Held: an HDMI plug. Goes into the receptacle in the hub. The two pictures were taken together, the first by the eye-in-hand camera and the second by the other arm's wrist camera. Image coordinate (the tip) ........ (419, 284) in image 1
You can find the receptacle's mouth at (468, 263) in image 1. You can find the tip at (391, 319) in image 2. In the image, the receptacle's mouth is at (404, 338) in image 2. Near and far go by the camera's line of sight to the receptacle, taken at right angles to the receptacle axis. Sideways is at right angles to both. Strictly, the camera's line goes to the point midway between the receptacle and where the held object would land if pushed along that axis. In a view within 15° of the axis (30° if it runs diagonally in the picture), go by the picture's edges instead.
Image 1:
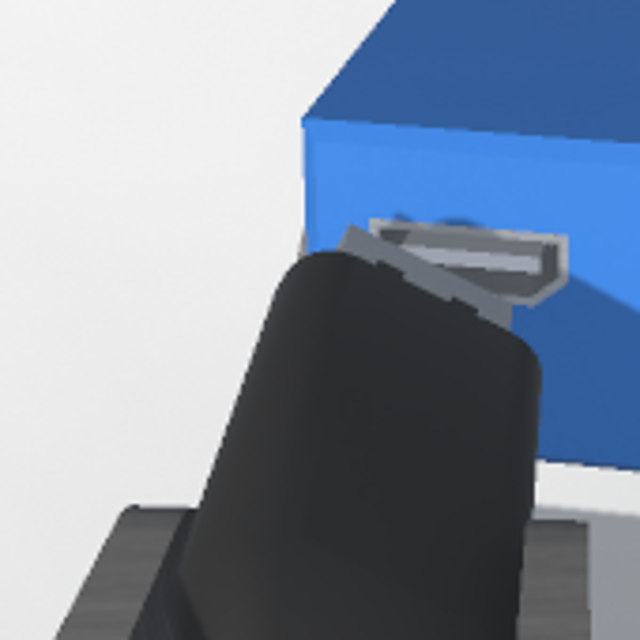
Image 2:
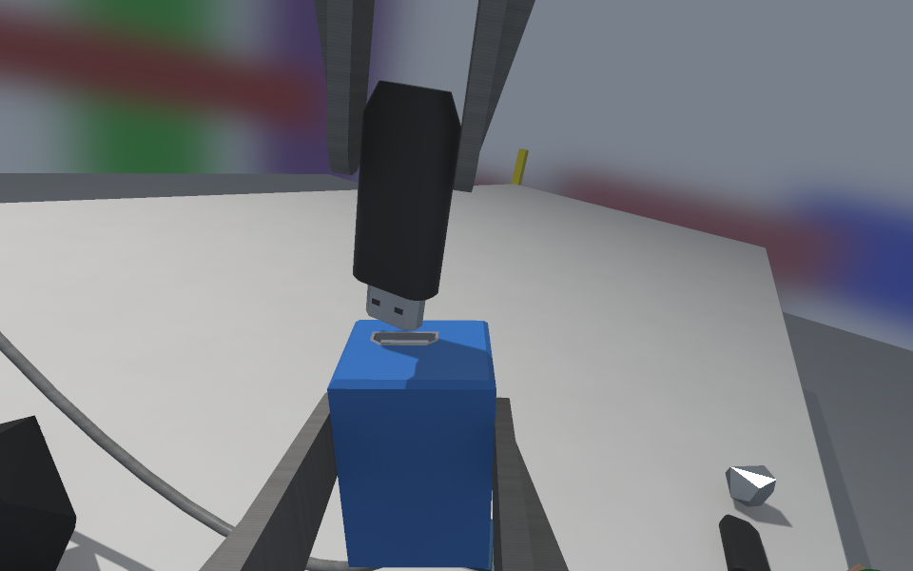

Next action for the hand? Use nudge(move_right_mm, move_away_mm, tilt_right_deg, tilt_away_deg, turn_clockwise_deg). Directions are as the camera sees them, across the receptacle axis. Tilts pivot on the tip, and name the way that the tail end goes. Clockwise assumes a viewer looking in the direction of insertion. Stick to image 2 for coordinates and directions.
nudge(2.8, -0.6, -8, 2, -28)

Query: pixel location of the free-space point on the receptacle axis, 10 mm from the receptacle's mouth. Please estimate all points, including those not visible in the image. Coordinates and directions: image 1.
(440, 322)

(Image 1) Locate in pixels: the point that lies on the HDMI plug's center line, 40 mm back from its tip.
(352, 608)

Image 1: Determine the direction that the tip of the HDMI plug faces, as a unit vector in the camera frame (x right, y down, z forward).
[0.06, -0.36, 0.93]

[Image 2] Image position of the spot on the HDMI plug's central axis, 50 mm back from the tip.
(414, 87)

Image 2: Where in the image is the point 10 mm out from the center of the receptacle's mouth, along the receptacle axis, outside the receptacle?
(402, 299)

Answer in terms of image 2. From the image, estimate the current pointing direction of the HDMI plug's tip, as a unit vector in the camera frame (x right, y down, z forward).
[-0.14, 0.91, 0.39]

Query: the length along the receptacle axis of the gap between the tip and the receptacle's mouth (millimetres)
5 mm

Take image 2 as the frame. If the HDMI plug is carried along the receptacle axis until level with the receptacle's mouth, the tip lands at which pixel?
(392, 337)

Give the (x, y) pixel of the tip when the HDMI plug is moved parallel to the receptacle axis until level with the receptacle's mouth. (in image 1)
(432, 258)

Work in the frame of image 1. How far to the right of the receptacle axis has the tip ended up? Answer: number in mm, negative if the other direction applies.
-3

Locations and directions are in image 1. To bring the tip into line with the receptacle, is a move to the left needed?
No
